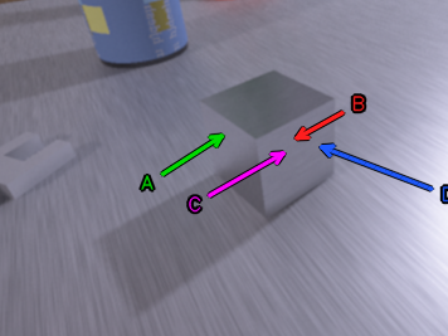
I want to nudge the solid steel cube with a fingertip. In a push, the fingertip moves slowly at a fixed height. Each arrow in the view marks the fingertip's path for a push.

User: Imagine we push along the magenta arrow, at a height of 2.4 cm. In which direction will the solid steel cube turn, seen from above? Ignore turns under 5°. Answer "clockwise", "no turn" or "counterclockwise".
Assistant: counterclockwise
